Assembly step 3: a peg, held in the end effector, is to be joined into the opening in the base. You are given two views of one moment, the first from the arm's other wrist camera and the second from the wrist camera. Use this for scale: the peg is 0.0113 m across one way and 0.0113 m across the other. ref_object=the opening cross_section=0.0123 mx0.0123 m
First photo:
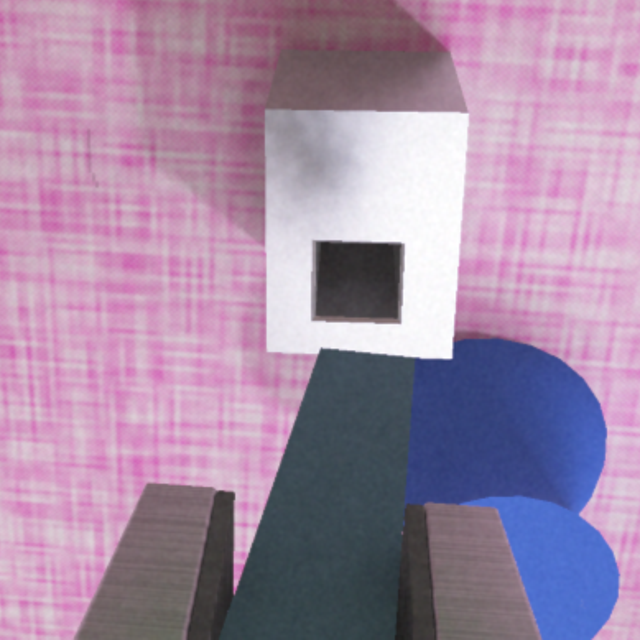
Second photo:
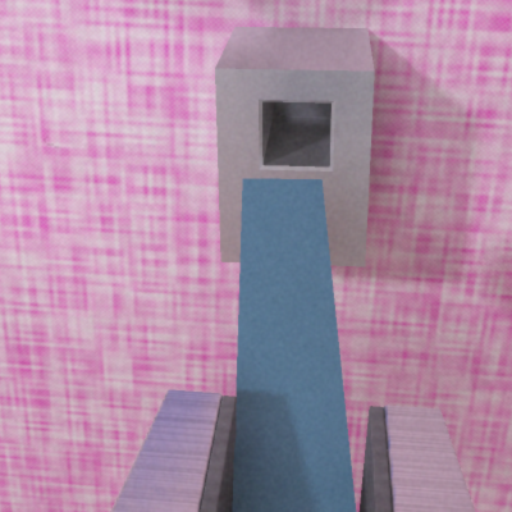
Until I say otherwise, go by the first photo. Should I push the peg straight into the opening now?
Not yet. Tilt the peg's tail end 4 deg right and 13 deg away from the camera, pivoting on its tip. Shift the peg 0.1 cm left. Then slide it straight in.
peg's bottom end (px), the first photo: (364, 396)
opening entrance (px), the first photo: (357, 282)
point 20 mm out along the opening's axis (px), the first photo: (356, 354)
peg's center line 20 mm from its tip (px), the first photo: (350, 468)
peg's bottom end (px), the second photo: (281, 210)
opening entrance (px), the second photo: (296, 136)
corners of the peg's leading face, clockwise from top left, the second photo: (242, 178), (322, 179), (317, 240), (242, 239)
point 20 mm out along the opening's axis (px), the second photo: (290, 181)
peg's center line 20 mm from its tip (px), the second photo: (284, 308)
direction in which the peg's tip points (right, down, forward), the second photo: [-0.01, -0.58, 0.82]
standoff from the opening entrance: 3.0 cm
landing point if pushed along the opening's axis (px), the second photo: (291, 137)
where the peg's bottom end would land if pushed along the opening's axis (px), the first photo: (363, 281)
